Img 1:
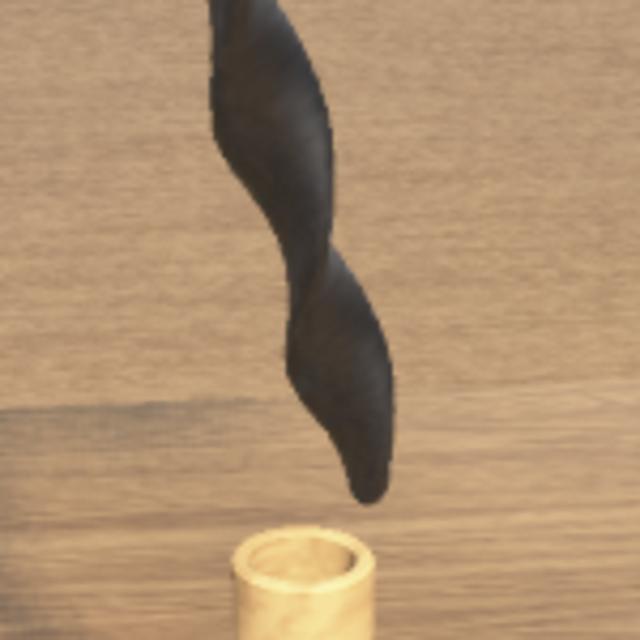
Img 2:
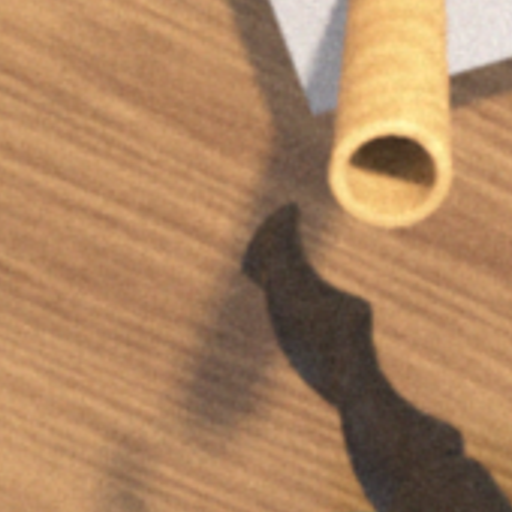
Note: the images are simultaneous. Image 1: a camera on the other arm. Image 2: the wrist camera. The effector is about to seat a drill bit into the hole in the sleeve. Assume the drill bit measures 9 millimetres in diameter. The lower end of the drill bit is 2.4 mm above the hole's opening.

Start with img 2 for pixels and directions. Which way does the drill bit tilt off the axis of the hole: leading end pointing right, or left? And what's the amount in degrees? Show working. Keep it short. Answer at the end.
Leading end at (271, 239)
30 mm back along its center line: (367, 390)
If it were straight, that would be at (241, 421)
The difference has a component of 121.7 px right
At about 11.9 px/mm, that's 121.7 / 11.9 = 10.2 mm
Its tail end leans asin(10.2 / 30) = 20° that way, so its leading end points left
=> 20° left
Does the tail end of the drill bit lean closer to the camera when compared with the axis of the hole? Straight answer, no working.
Yes
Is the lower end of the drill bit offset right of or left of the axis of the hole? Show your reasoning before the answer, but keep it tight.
Leading end at (271, 239), hole at (390, 176)
Gap along the axis ≈ 2.4 mm
Pushed straight in, it lands at (273, 227)
Its miss has a component of 111.5 px left
Scale that way ≈ 9.94 px/mm
Offset = 111.5 / 9.94 = 11.2 mm
=> Left
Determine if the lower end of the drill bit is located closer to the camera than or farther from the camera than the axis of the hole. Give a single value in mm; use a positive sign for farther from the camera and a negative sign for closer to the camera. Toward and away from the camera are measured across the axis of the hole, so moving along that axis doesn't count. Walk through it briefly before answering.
Img 2: leading end at (271, 239), hole at (390, 176)
Img 1: leading end at (368, 473), hole at (302, 555)
Let g be the gap along the axis, d the offset away from img 2's camera, and s the offset to the right in img 2
s ≈ -11.2 mm
In img 2 it looks 6.4 mm out along the axis: 0.47 g + 0.88 d + 0.06 s = 6.4
In img 1 it looks 7.3 mm out along the axis: 0.9 g + 0.37 d - 0.23 s = 7.3
Solving: g = 2.5 mm, d = 6.7 mm
=> 6.7
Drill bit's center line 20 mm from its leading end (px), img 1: (315, 283)
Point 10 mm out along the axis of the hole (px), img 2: (388, 226)
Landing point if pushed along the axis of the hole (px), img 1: (367, 498)
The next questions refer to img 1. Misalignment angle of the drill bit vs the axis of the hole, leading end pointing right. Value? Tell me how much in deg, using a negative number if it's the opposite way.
14
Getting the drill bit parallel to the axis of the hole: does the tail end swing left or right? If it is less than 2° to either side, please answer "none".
Right
